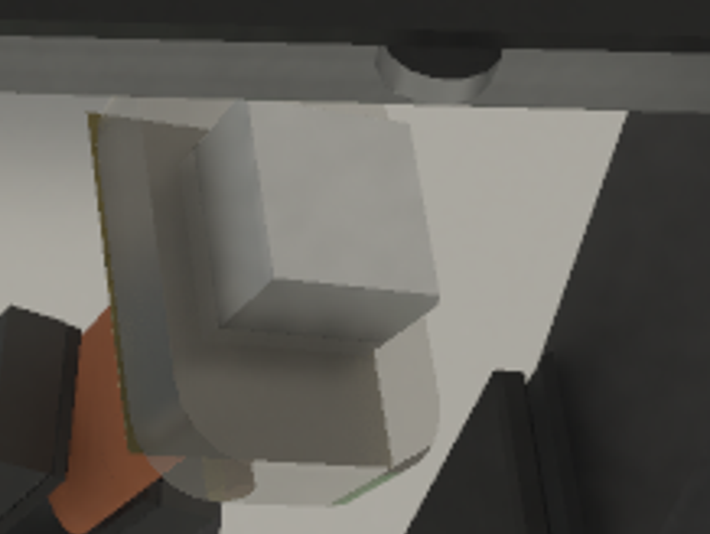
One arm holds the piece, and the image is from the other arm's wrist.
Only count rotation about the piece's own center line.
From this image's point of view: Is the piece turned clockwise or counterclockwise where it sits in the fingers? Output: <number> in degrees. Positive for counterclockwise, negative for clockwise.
12

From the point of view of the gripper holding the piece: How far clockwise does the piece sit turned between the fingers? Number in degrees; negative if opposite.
12

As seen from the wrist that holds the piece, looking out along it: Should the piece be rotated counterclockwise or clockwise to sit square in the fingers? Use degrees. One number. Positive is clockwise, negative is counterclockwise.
-12

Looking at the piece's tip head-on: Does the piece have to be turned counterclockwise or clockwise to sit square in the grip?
clockwise
